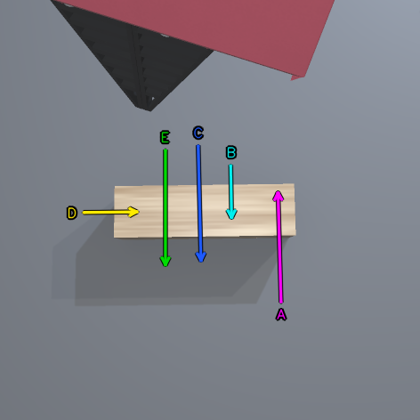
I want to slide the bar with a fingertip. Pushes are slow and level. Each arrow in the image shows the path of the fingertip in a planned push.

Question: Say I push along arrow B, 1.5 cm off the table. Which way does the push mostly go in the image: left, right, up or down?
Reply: down

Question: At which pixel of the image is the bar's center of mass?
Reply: (205, 213)

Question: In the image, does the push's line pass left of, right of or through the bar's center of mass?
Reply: Right of it

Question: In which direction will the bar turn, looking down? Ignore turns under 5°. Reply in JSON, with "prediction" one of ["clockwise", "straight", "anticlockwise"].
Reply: {"prediction": "clockwise"}
